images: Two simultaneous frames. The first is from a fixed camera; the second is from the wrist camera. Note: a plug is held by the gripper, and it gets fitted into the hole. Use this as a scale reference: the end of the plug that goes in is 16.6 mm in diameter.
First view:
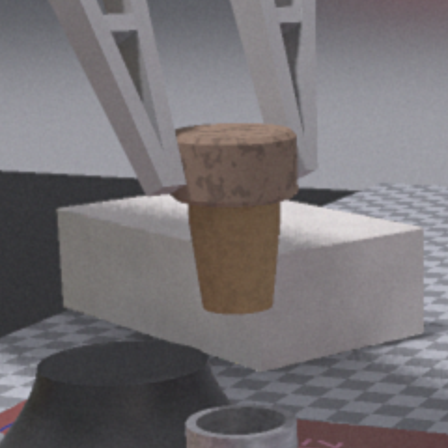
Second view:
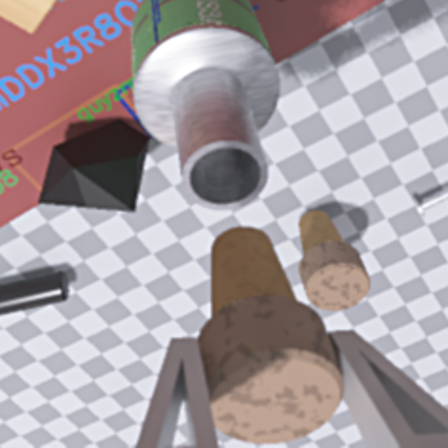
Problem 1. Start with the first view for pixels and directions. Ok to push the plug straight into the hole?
Yes. It's lined up and straight, so slide it straight in.
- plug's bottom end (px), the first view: [237, 306]
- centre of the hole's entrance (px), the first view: [241, 420]
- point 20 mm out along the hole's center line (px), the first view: [237, 317]
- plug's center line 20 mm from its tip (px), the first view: [234, 198]
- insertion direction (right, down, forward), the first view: [0.01, 0.96, 0.27]
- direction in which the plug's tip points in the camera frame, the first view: [0.00, 0.96, 0.27]
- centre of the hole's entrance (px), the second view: [225, 176]
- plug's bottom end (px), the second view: [241, 249]
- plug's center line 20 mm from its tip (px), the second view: [260, 336]
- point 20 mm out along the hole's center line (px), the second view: [239, 240]
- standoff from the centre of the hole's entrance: 22.2 mm
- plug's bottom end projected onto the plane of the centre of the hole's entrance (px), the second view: [225, 177]
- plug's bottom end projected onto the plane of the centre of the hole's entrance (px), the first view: [242, 420]
